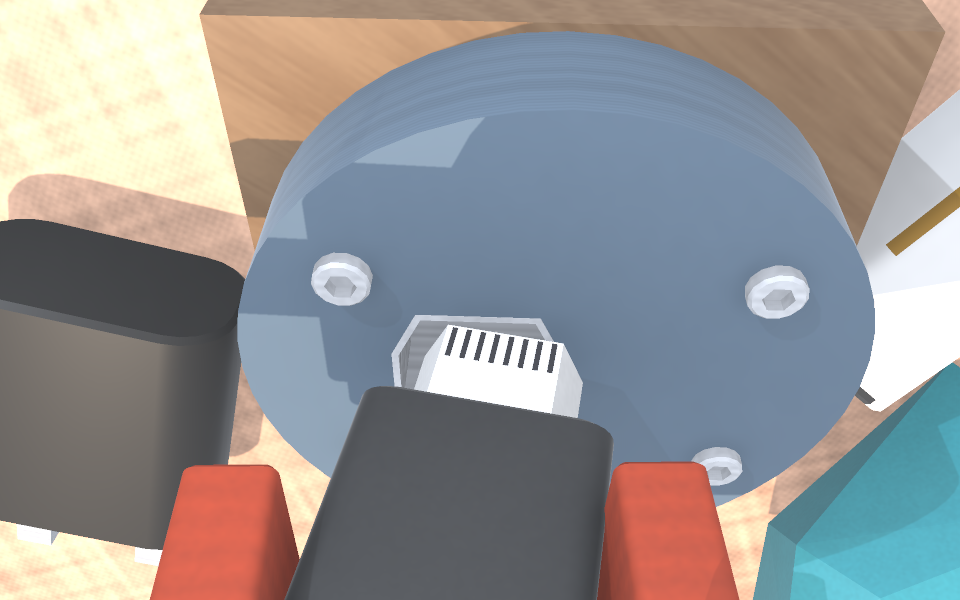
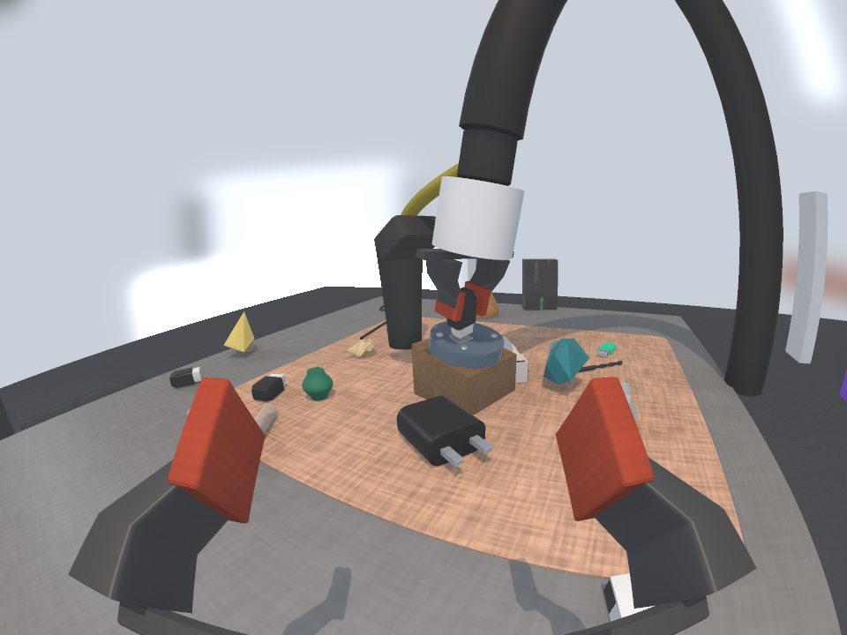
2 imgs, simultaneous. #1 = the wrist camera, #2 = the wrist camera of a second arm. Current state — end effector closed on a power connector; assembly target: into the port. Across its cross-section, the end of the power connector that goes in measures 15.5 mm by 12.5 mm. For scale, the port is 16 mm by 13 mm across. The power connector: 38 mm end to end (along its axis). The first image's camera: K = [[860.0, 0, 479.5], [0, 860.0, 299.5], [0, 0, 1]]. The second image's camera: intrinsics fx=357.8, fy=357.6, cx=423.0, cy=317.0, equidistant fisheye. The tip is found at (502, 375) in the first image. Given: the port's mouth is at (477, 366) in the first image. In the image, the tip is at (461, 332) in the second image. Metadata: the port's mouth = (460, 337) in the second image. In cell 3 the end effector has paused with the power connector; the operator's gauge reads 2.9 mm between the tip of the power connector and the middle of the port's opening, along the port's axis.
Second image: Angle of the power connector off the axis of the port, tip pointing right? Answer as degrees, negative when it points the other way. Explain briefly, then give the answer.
Tip at (461, 332)
10 mm back along its center line: (461, 322)
If it were straight, that would be at (462, 321)
The difference has a component of 1.2 px left
At about 1.21 px/mm, that's 1.2 / 1.21 = 1.0 mm
Its rear end leans asin(1.0 / 10) = 6° that way, so its tip points right
Answer: 6
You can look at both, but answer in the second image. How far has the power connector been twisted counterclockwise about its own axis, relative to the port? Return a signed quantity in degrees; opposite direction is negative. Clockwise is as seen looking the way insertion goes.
-1
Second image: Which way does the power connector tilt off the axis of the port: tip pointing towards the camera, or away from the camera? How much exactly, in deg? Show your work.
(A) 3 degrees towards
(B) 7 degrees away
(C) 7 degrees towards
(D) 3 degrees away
If it were straight, the power connector would be seen about 65° from end-on
It's seen about 58° from end-on
Its rear end leans 65 - 58 = 7° towards the camera, so its tip points away from the camera
Answer: B
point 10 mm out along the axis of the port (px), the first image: (473, 446)
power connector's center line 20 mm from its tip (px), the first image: (459, 559)
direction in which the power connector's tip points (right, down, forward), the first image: [0.20, -0.69, 0.70]
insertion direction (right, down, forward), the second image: [-0.09, 0.92, 0.39]
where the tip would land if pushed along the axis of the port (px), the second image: (460, 335)
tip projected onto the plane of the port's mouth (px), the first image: (503, 353)
